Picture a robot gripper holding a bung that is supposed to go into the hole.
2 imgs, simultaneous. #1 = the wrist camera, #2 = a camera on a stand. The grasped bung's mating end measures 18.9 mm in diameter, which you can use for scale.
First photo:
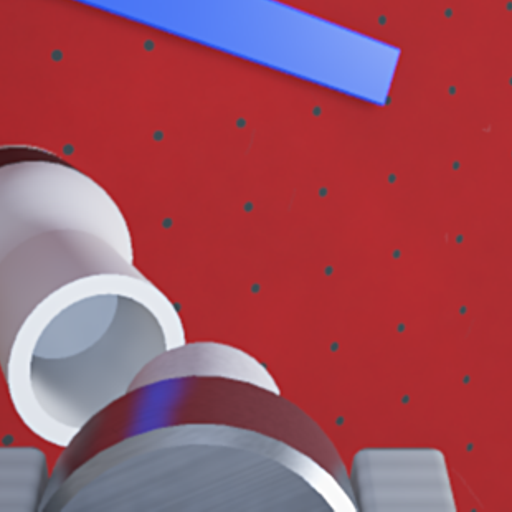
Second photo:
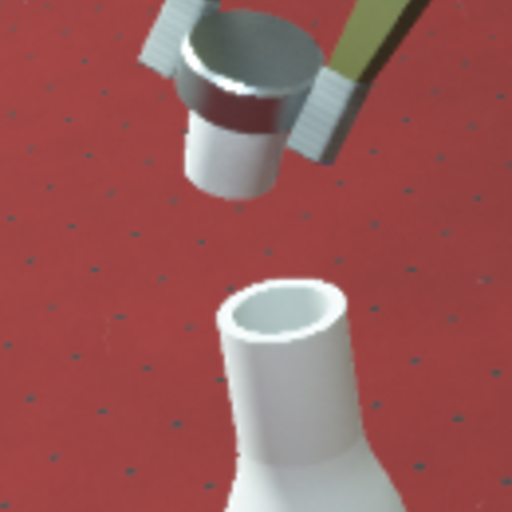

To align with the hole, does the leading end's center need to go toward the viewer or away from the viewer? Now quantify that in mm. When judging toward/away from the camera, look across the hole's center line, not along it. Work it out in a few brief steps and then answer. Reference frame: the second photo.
The second photo: leading end at [230, 170], hole at [281, 309]
The first photo: leading end at [202, 421], hole at [100, 361]
Let g be the gap along the axis, d the offset away from the second photo's camera, and s the offset to the right in the second photo
s ≈ -5.6 mm
In the second photo it looks 27.4 mm out along the axis: 0.88 g + 0.47 d = 27.4
In the first photo it looks 11.5 mm out along the axis: 0.44 g + 0.89 d + 0.14 s = 11.5
Solving: g = 32.3 mm, d = -2.2 mm
So: away, 2.2 mm
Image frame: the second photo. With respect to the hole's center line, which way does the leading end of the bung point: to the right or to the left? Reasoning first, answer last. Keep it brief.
Leading end at [230, 170]
20 mm back along its center line: [247, 85]
If it were straight, that would be at [214, 73]
The difference has a component of 30.5 px to the right
At about 5.41 px/mm, that's 30.5 / 5.41 = 5.6 mm
Its back end leans asin(5.6 / 20) = 16° that way, so its leading end points to the left
So: left
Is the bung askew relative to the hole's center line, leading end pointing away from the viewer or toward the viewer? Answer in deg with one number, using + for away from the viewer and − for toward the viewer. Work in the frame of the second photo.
14
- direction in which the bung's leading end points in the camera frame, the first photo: [-0.05, -0.10, 0.99]
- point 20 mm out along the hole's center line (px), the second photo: [267, 218]
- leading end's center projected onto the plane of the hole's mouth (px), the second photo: [253, 319]
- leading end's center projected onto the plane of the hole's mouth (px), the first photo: [121, 323]
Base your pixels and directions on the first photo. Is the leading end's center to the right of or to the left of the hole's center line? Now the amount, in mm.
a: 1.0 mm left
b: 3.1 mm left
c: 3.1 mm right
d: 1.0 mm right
c
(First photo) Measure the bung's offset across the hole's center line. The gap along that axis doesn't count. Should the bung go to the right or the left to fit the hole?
It should go to the left.
